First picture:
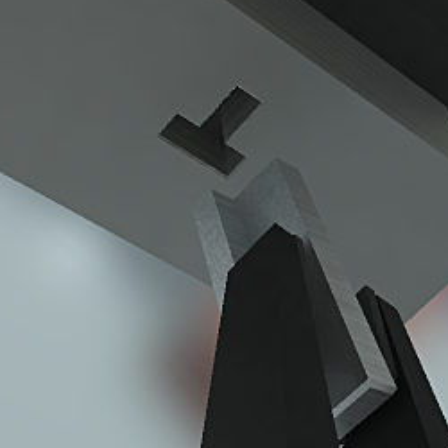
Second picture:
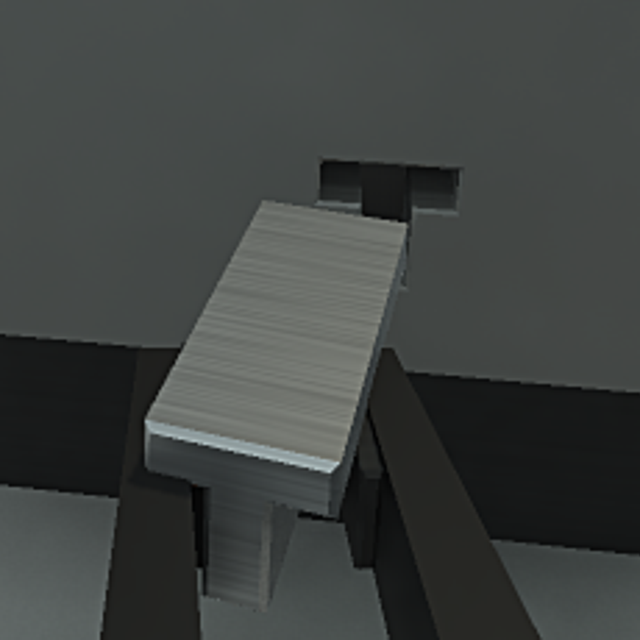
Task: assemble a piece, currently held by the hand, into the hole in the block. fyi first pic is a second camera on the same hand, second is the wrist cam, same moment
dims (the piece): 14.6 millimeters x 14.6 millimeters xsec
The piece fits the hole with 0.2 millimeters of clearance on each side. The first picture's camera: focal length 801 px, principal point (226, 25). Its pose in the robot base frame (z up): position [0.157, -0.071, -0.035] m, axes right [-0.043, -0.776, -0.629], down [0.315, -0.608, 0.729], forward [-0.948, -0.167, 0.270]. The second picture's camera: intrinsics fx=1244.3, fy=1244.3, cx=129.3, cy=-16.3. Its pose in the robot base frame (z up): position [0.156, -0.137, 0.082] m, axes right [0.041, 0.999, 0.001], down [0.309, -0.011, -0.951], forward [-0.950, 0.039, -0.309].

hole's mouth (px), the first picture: (221, 126)
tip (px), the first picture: (255, 191)
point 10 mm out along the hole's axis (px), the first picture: (227, 161)
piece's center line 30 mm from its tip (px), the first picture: (317, 357)
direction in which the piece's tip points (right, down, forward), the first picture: [-0.23, -0.53, 0.82]
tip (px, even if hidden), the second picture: (331, 273)
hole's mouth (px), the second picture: (385, 226)
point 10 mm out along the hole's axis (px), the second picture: (389, 274)
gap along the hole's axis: 12 mm
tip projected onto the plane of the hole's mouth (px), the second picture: (331, 215)
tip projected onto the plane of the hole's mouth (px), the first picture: (245, 147)
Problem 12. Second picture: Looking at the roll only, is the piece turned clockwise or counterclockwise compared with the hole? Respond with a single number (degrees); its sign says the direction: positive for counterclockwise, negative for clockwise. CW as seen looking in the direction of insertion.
0
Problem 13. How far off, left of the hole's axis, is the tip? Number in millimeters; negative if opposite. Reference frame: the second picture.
6
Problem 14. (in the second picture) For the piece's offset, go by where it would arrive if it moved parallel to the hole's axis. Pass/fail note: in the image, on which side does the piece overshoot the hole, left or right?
Left
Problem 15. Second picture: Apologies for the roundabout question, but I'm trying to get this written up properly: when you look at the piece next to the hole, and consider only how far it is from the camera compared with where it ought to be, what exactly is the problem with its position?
It's too close to the camera
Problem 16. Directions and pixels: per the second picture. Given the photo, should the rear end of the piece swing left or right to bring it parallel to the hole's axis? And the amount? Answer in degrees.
right, 10°
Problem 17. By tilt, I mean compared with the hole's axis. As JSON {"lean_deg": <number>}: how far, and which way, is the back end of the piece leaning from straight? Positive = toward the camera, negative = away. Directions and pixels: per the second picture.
{"lean_deg": 2}
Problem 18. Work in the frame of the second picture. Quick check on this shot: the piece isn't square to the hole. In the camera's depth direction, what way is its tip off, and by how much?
Away from the camera, 2°
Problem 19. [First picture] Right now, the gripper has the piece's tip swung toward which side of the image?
Left
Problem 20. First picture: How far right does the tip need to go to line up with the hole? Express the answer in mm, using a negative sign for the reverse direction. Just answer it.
-3
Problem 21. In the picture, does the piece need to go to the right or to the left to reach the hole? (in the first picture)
It needs to go to the left.
